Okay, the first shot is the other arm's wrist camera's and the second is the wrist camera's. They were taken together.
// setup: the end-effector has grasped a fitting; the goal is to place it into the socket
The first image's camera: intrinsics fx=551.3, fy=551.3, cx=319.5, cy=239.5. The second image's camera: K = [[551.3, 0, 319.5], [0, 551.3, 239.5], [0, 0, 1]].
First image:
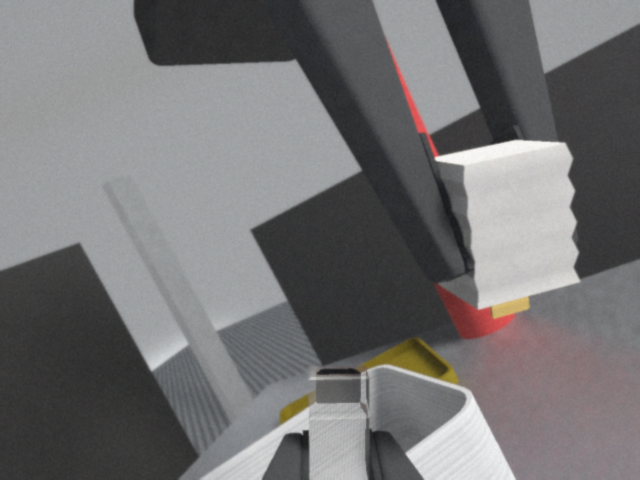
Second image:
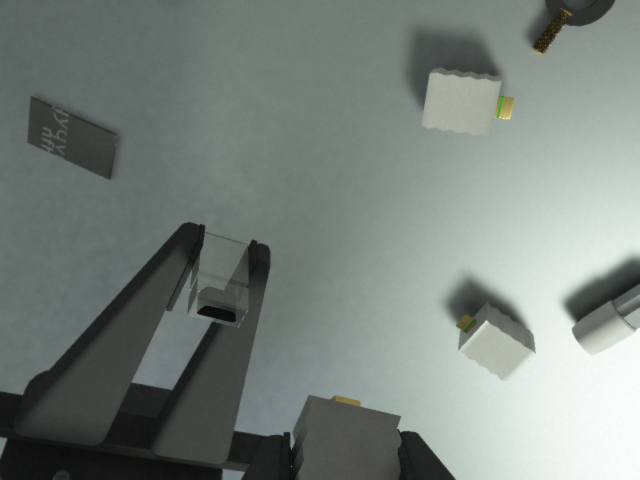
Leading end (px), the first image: [508, 311]
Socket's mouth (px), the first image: [338, 371]
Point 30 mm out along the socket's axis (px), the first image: [337, 218]
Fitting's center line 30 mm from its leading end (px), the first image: [492, 152]
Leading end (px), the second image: [346, 400]
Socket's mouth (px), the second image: [217, 313]
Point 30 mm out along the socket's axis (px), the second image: [211, 441]
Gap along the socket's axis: 13 mm
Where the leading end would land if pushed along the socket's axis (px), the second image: [339, 355]
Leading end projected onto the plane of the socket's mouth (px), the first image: [505, 376]

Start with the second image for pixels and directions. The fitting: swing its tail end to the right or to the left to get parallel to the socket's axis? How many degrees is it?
Right, 12°

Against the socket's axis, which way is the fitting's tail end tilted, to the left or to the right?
Left

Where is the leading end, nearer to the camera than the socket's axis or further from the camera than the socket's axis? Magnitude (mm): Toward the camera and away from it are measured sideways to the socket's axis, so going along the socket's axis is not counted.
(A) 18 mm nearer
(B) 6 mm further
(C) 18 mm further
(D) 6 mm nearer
C

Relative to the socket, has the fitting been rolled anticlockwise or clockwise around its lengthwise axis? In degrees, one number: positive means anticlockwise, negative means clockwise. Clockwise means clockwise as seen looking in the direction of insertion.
12

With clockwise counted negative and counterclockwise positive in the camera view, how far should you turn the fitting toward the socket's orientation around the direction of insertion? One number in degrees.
-12°

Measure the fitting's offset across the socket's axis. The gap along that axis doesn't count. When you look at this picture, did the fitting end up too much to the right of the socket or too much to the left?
right

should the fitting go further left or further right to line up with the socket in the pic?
further left

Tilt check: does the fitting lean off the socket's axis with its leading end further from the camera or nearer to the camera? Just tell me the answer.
Nearer

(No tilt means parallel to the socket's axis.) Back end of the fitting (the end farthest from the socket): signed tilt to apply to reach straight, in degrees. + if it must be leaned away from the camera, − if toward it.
-2°
